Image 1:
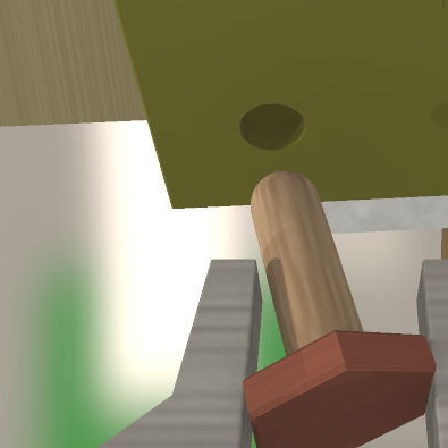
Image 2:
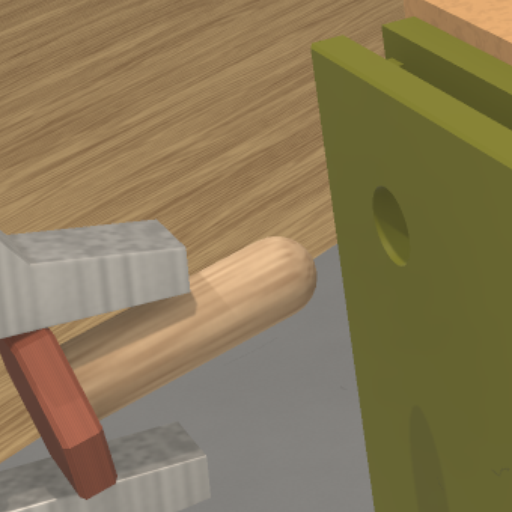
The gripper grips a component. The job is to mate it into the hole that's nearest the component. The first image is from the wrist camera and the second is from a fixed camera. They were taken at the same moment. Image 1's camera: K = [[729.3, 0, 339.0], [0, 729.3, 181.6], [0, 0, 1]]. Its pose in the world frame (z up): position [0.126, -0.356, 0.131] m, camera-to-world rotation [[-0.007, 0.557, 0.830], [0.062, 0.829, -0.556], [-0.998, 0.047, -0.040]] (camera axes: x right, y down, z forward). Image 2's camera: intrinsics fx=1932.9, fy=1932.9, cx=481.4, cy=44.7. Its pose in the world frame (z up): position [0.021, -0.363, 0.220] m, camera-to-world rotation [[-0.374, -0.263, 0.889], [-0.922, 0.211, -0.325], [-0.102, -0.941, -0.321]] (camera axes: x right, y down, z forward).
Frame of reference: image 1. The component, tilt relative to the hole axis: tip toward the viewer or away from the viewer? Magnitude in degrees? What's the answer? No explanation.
Away, 1°
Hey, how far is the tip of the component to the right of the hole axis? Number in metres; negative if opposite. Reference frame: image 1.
0.0007
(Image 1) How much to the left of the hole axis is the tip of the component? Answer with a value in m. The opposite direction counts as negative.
-0.0007
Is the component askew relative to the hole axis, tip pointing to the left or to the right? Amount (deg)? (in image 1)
Left, 12°
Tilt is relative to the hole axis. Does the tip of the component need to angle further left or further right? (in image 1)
Further right
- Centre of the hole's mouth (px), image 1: [272, 127]
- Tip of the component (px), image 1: [278, 180]
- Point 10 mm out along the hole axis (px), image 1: [273, 184]
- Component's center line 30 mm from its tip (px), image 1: [340, 398]
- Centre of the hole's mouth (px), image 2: [391, 226]
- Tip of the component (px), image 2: [310, 258]
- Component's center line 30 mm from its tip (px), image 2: [51, 397]
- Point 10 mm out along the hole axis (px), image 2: [306, 252]
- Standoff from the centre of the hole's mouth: 0.0097 m
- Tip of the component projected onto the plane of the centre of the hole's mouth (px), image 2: [393, 233]
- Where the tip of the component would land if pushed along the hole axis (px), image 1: [277, 125]
